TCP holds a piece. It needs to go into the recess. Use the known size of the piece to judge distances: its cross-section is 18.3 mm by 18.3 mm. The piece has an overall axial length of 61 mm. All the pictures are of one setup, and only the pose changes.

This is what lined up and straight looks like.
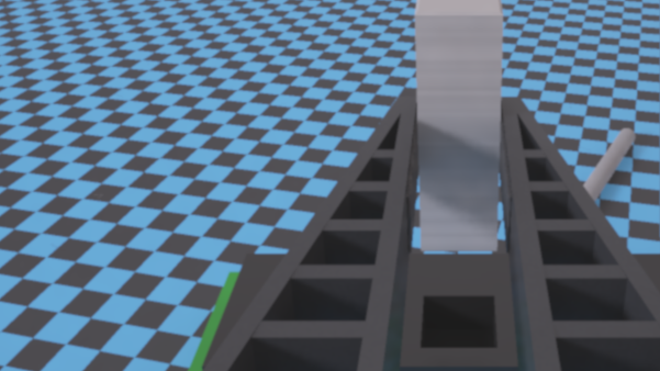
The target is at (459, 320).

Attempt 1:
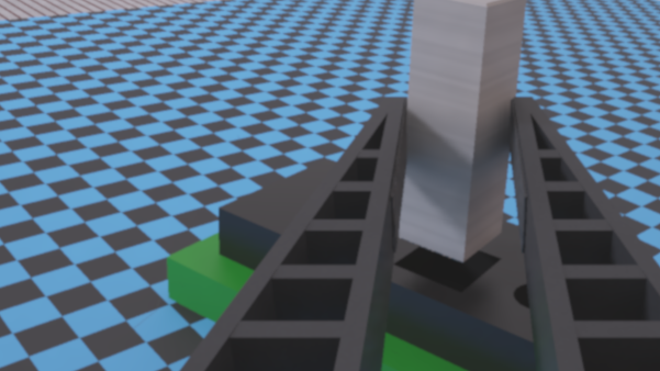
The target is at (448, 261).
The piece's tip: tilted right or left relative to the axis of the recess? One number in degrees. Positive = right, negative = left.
0
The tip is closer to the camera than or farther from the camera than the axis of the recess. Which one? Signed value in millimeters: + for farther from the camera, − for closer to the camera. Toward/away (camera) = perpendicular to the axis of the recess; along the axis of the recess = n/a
-0.7

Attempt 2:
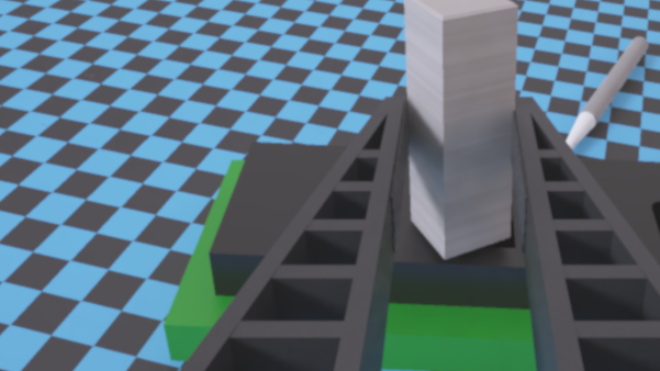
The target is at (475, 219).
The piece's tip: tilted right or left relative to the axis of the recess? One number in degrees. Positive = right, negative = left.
+4
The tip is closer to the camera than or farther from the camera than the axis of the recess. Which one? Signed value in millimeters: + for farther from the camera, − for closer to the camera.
-6.0

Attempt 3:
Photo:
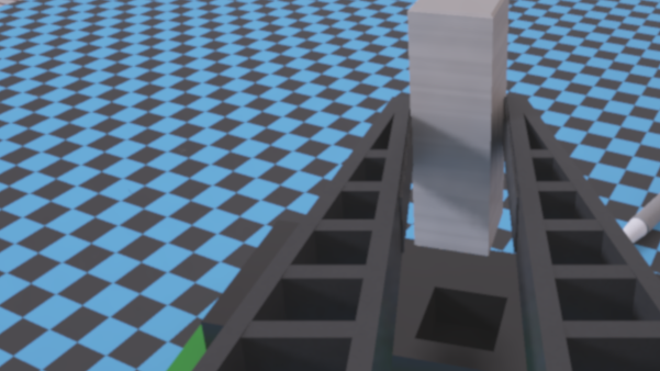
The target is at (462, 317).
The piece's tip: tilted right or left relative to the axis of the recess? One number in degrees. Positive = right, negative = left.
0
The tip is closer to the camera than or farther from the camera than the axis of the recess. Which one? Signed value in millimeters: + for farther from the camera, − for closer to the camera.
+8.0

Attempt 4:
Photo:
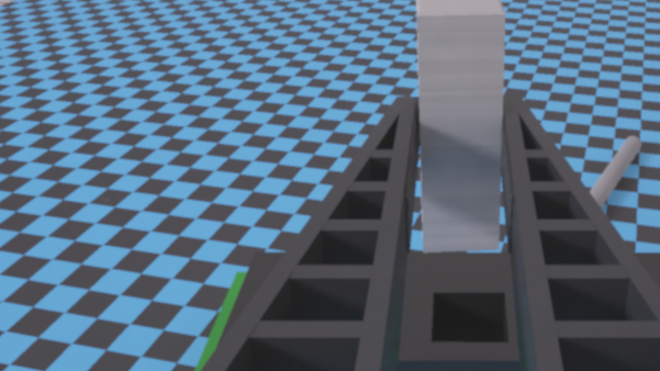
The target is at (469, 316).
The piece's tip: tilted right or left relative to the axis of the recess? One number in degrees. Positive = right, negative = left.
0
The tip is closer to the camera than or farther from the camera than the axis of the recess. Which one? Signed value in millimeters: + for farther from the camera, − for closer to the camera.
-0.6

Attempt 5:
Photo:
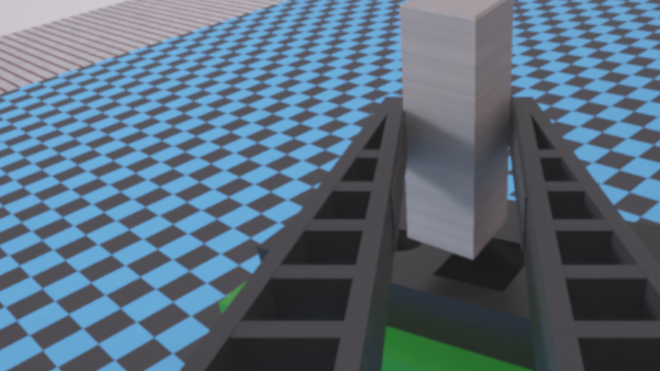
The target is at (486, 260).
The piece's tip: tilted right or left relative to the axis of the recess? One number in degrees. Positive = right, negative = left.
-7
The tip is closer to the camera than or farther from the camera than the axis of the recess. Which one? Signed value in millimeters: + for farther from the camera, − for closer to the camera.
+4.4

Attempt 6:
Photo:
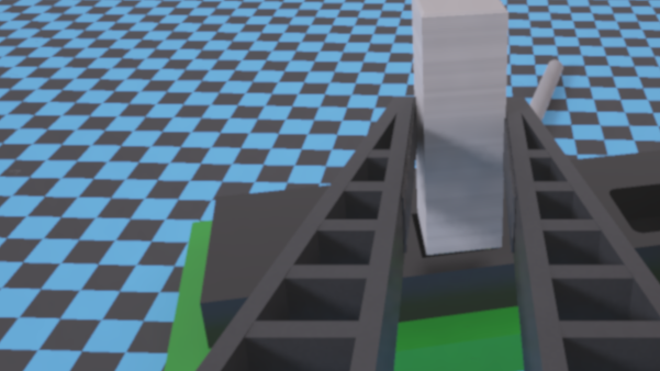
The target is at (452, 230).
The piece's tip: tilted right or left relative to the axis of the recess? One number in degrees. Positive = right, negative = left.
0
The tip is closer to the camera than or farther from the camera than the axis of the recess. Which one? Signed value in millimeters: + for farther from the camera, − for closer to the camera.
-11.4

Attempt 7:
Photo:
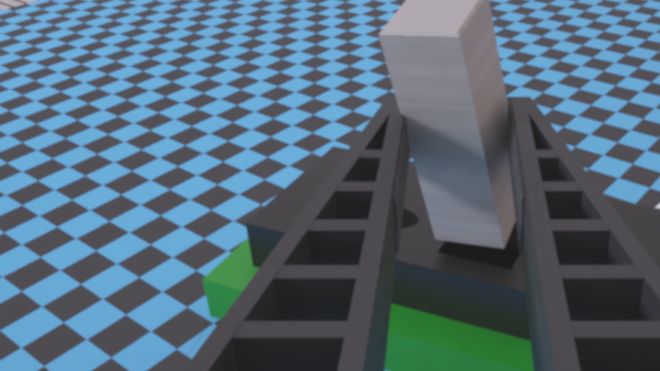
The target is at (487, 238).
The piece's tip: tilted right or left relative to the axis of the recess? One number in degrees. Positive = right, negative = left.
+8
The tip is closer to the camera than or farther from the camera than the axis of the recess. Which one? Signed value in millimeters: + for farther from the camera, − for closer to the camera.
+0.9
